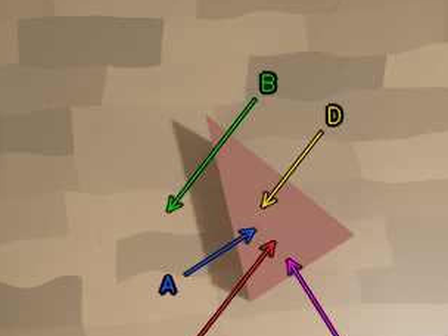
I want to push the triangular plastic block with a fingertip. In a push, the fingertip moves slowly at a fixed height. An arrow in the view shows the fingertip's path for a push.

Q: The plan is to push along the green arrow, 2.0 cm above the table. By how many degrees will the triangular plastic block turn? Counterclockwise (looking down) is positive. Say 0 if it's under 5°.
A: 58
